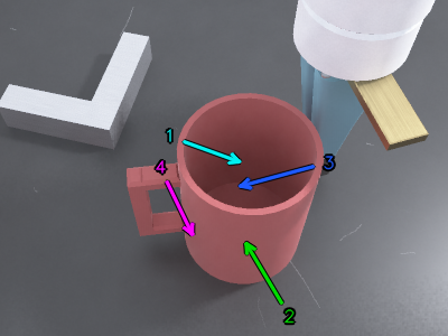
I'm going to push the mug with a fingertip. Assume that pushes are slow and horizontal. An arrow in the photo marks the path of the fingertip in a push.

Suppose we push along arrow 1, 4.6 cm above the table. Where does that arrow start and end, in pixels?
From [184, 141] to [239, 161]

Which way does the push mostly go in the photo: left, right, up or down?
right

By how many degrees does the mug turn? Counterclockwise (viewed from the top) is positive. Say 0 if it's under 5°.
-34
